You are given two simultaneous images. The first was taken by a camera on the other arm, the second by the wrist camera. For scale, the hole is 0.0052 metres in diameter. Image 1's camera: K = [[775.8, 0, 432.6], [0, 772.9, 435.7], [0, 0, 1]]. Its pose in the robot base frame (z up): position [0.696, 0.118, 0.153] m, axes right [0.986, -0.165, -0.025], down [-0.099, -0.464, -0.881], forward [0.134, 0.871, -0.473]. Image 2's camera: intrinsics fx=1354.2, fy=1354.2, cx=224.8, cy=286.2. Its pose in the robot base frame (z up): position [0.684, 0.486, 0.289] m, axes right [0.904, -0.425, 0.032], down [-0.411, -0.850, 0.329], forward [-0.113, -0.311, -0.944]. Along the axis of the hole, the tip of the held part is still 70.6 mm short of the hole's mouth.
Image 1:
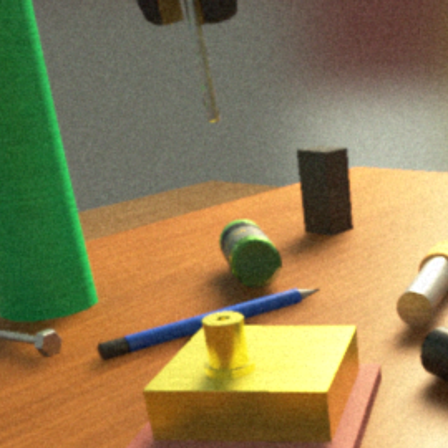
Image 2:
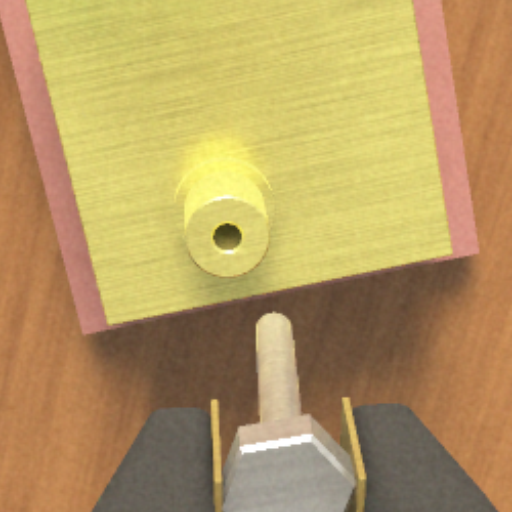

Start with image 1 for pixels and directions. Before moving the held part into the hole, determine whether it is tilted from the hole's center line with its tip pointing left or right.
Right
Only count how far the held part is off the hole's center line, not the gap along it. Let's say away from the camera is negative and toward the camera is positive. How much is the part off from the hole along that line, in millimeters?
-6.2 mm
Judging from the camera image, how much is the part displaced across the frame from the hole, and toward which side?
8.0 mm toward the right
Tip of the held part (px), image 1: [214, 121]
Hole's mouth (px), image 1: [222, 318]
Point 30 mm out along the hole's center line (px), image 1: [209, 241]
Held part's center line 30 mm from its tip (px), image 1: [196, 26]
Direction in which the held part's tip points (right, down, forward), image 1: [0.06, 0.87, 0.49]
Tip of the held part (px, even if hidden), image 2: [273, 327]
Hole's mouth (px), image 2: [227, 237]
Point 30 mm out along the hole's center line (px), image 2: [233, 292]
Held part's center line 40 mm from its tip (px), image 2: [285, 475]
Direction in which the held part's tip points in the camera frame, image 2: [0.00, -0.35, 0.94]
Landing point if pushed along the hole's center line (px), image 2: [247, 187]
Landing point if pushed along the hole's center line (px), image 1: [242, 310]
